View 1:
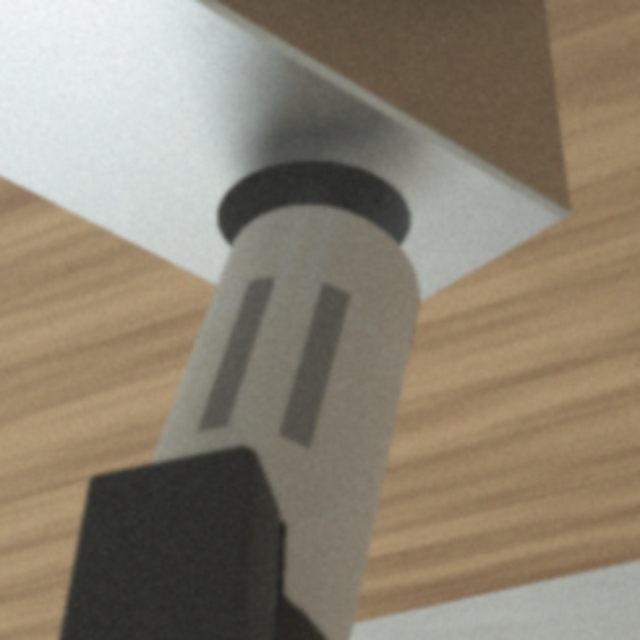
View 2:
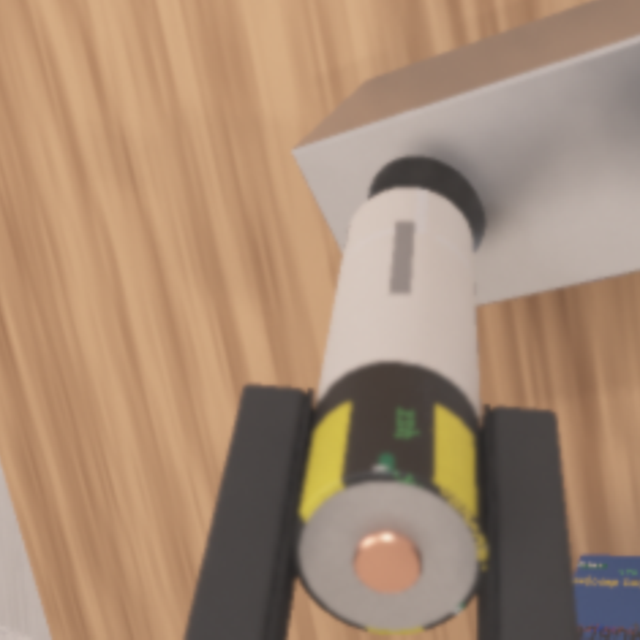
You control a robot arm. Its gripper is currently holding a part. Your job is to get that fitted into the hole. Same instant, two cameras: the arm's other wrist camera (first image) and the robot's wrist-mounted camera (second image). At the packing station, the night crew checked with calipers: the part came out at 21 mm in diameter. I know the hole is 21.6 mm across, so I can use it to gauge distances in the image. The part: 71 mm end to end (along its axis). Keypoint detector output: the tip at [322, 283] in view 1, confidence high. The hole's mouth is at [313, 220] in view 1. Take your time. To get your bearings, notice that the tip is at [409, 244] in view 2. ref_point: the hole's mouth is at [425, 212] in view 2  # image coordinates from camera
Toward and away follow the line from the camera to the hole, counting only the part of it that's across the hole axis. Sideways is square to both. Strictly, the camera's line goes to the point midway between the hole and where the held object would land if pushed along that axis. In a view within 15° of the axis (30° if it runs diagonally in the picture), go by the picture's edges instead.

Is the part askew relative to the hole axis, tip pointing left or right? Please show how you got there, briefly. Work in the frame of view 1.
Tip at [322, 283]
20 mm back along its center line: [285, 411]
If it were straight, that would be at [322, 452]
The difference has a component of 37.0 px left
At about 10.24 px/mm, that's 37.0 / 10.24 = 3.6 mm
Its back end leans asin(3.6 / 20) = 10° that way, so its tip points right
So: Right

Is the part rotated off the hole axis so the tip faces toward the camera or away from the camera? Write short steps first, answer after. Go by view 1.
If it were straight, the part would be seen about 56° from end-on
It's seen about 40° from end-on
Its back end leans 56 - 40 = 16° toward the camera, so its tip points away from the camera
So: Away
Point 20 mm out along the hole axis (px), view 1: [312, 378]
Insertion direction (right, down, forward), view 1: [0.06, -0.71, 0.71]
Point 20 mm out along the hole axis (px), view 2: [381, 272]
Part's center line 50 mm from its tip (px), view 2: [396, 437]
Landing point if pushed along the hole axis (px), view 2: [427, 219]
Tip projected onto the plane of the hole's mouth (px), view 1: [322, 216]
